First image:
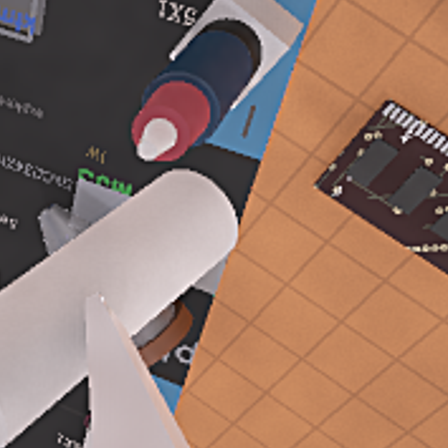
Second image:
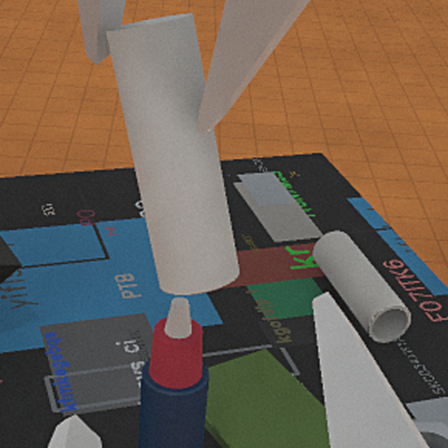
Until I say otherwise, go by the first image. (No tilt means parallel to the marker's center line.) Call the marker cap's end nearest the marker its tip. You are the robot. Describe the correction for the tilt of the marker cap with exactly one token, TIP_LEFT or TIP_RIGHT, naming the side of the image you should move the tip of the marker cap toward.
TIP_LEFT

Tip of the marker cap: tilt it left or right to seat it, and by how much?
Left by 18°

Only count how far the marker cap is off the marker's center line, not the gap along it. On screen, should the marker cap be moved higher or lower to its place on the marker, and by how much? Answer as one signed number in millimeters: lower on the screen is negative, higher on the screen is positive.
+2.8 mm

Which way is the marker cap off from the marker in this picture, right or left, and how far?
Right, 14.6 mm

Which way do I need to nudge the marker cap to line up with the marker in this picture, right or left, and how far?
Left, 14.6 mm

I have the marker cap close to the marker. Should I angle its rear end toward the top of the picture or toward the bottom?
Top

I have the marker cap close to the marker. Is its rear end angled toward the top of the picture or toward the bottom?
Bottom
